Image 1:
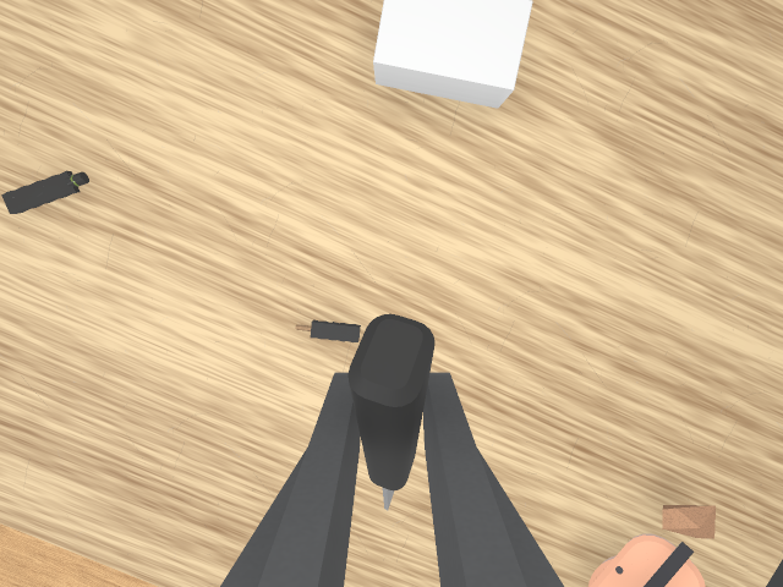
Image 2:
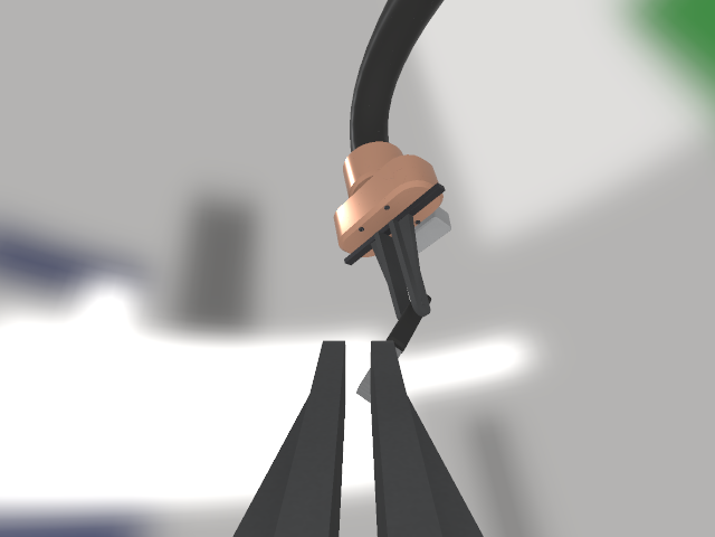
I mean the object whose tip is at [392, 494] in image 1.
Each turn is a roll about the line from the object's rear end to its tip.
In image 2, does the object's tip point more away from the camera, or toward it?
Toward

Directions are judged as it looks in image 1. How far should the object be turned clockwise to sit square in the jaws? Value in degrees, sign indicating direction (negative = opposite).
-19

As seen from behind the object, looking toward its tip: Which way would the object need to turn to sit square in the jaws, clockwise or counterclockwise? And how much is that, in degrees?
19 deg counterclockwise

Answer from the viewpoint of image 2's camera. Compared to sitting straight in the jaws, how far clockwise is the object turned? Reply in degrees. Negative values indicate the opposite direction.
-19
